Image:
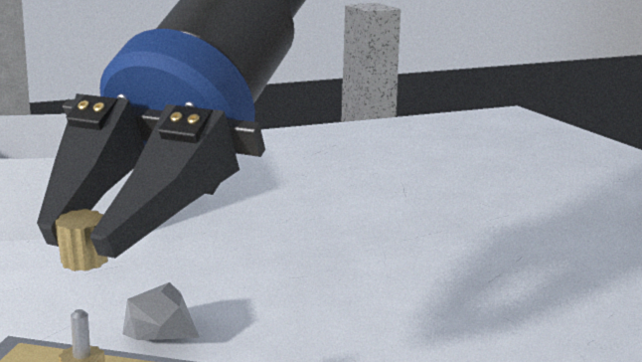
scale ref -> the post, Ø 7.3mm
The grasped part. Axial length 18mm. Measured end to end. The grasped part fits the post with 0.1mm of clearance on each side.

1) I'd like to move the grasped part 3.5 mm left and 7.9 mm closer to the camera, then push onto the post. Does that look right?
Not yet. That move goes the wrong way. Swing the grasped part's top 3° right and 4° farther from the camera, pivoting on its bottom. Move the grasped part 3.5 mm left and 7.9 mm farther from the camera. Then push it straight on.
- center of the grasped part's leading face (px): (84, 260)
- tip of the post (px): (79, 311)
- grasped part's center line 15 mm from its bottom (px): (81, 225)
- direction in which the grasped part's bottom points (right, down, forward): [0.05, 0.92, 0.39]
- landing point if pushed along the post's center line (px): (88, 318)
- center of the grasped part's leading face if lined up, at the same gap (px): (75, 253)
